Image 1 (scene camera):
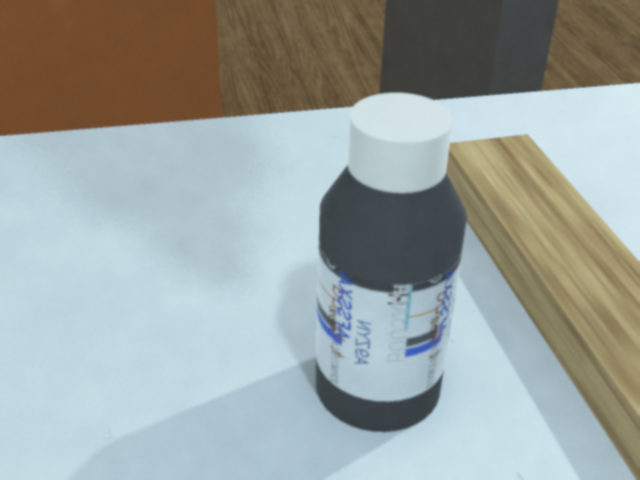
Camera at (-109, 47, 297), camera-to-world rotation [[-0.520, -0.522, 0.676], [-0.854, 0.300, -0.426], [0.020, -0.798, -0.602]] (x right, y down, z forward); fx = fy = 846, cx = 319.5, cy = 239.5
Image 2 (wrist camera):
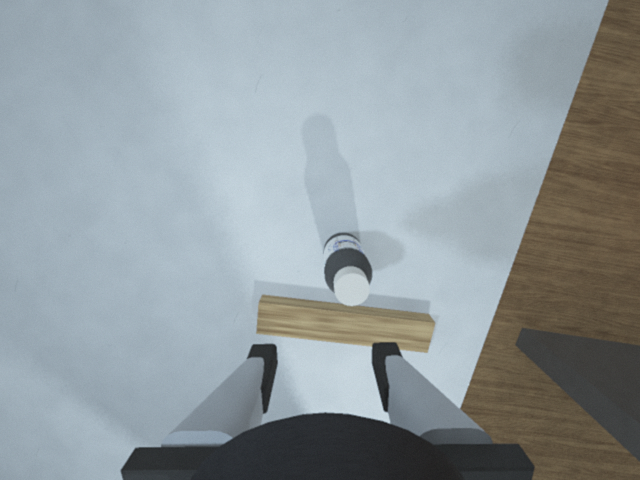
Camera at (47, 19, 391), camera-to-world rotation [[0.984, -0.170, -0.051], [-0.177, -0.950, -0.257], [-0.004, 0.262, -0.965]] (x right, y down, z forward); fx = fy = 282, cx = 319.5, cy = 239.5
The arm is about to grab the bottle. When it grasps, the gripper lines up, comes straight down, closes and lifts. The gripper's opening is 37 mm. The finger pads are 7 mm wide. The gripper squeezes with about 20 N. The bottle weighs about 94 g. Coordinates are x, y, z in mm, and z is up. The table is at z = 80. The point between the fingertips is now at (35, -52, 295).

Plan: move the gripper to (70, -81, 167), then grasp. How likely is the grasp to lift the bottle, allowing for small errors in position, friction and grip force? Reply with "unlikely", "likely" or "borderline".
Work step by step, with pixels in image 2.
Open fingertips: (347, 279) and (390, 278)
Their height above the table: 87 mm
Way in: a finger hits the bottle at (348, 283).
Answer: unlikely

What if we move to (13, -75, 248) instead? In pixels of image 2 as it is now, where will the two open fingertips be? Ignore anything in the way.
(260, 340) and (323, 339)

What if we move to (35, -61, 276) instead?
(287, 342) and (366, 341)

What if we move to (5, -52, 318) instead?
(175, 415) and (289, 414)

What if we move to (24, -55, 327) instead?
(222, 440) and (350, 438)

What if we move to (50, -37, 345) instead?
(292, 437) and (470, 435)

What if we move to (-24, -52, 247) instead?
(188, 314) and (252, 313)

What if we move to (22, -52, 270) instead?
(257, 324) and (334, 323)
